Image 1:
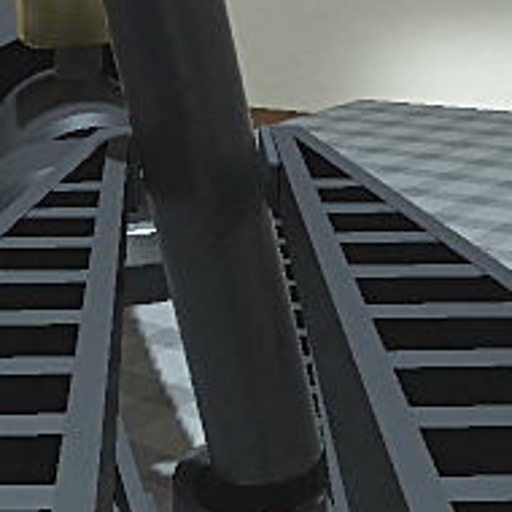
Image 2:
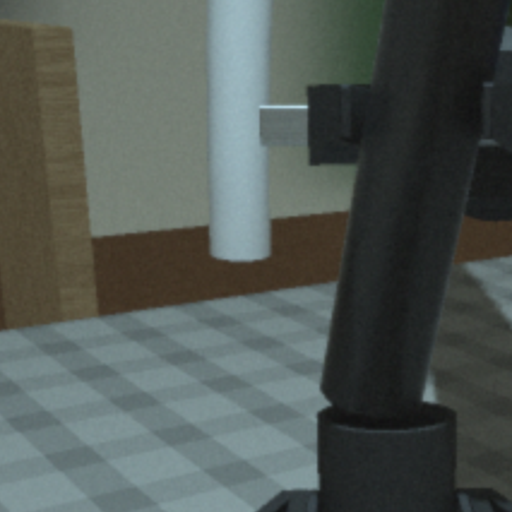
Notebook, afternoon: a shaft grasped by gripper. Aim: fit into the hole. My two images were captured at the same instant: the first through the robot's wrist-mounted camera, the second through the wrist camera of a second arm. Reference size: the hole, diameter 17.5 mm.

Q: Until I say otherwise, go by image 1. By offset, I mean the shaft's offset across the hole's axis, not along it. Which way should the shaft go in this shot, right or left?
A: It should go left.
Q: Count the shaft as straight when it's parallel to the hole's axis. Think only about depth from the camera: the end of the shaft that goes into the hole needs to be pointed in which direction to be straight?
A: Away from the camera
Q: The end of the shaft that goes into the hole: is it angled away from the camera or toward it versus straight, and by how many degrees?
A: Toward the camera, 7.5°
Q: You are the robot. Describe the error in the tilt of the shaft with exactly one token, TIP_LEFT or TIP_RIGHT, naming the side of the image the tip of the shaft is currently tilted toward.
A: TIP_RIGHT
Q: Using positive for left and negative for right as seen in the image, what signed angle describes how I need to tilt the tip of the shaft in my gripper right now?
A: 12.9°
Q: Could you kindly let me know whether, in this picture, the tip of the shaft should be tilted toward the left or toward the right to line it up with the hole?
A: The tip should be tilted toward the left.
